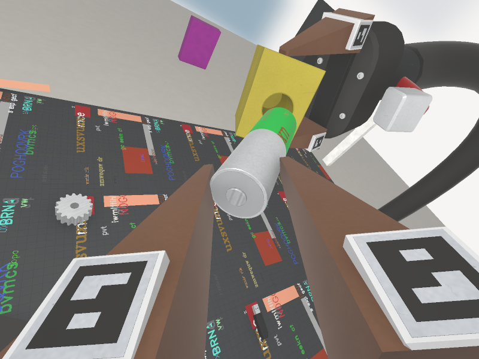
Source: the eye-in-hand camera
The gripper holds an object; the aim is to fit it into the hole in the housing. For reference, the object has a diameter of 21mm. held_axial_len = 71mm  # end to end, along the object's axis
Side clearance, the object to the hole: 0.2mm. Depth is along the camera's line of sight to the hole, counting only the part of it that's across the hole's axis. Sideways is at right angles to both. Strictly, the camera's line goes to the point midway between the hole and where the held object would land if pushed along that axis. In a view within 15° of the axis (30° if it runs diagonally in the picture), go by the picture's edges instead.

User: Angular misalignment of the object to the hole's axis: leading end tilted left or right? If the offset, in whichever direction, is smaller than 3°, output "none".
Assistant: Right

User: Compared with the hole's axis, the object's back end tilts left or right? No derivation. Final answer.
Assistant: Left
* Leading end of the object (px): x=278, y=125
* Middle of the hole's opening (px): x=278, y=110
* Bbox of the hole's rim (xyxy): [262, 93, 293, 125]
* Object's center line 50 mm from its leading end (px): x=253, y=166
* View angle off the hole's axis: 19°
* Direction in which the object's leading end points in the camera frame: [0.34, -0.53, 0.78]
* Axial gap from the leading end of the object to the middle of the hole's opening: 27 mm
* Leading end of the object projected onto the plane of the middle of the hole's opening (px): x=271, y=111
